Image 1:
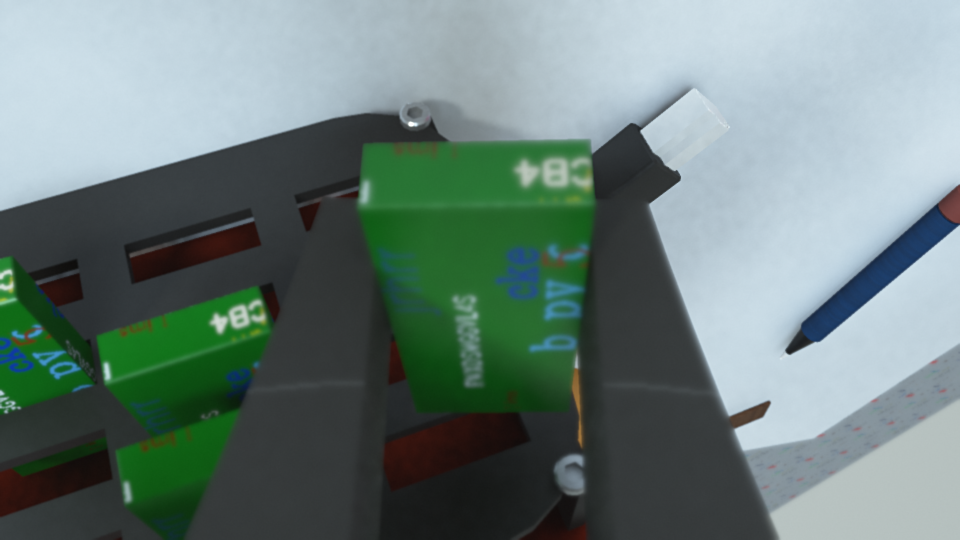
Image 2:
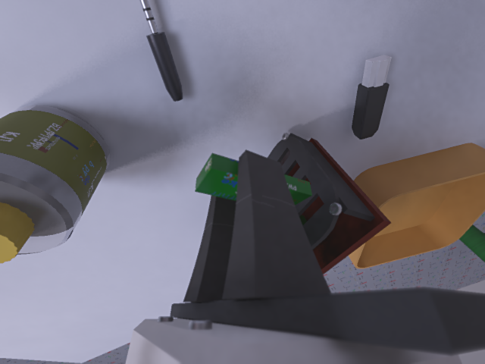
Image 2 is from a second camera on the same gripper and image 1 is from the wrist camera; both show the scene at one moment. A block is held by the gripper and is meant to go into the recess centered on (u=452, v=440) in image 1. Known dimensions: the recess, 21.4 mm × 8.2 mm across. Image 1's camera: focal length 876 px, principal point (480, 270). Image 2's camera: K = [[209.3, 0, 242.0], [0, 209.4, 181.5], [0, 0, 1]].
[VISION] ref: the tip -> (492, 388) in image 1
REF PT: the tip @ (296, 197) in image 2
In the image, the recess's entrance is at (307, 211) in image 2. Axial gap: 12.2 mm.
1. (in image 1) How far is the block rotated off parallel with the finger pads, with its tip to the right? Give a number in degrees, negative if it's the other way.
2
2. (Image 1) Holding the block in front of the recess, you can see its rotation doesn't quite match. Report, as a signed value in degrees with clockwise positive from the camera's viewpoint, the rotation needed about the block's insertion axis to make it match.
-21 degrees
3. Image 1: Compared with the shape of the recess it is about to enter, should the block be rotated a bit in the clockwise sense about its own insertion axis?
No
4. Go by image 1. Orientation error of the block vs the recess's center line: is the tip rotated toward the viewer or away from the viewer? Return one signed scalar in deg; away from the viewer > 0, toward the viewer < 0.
1
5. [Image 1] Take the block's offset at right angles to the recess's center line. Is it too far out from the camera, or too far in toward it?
Too far out from the camera, 2.8 mm.
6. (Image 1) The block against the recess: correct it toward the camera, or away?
toward the camera
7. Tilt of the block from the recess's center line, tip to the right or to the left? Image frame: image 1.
right
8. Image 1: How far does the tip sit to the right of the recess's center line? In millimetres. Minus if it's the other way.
5.7
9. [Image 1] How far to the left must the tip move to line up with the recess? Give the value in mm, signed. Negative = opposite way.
5.7
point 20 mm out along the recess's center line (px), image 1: (448, 385)
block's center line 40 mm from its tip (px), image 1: (480, 227)
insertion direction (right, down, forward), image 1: [0.00, 0.52, 0.85]
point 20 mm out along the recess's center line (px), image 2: (277, 203)
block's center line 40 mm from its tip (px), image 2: (223, 178)
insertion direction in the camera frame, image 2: [0.87, 0.26, 0.42]
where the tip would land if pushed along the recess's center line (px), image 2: (314, 202)
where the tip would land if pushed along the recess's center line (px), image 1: (491, 421)
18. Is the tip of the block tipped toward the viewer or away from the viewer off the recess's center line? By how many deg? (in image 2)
toward, 1°
